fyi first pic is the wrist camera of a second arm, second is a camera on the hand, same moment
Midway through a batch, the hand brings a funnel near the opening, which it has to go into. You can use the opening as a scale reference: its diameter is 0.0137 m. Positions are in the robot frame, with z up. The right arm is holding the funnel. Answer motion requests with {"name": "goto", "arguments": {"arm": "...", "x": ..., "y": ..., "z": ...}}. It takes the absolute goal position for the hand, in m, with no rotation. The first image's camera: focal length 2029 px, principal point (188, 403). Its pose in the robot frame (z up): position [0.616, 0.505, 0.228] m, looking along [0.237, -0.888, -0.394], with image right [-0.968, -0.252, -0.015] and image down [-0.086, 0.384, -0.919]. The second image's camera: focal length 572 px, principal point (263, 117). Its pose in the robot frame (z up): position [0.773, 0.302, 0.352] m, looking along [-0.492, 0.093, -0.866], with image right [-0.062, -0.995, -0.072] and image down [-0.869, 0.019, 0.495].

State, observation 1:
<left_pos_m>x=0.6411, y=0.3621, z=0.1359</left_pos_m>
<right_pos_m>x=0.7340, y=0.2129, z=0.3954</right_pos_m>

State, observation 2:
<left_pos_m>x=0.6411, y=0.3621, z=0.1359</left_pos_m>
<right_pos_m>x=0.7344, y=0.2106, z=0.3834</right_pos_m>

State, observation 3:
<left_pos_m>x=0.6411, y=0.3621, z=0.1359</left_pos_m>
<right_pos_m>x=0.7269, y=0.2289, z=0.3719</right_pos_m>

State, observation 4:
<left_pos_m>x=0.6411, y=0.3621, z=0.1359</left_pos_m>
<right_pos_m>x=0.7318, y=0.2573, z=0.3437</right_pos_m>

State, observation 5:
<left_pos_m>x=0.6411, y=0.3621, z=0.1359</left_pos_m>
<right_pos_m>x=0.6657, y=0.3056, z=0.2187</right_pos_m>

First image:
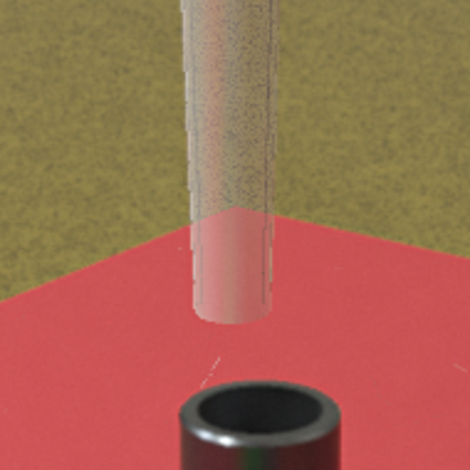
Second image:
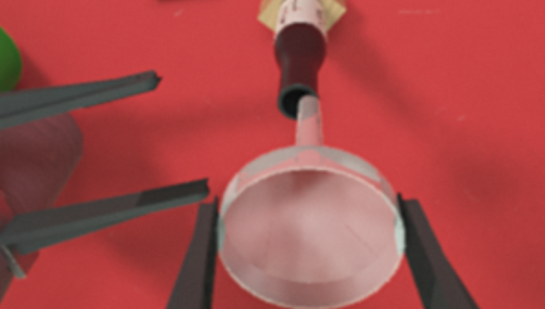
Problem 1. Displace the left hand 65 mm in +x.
{"name": "goto", "arguments": {"arm": "left", "x": 0.7061, "y": 0.3621, "z": 0.1359}}
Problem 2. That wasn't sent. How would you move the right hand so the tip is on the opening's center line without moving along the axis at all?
{"name": "goto", "arguments": {"arm": "right", "x": 0.6616, "y": 0.3106, "z": 0.2187}}
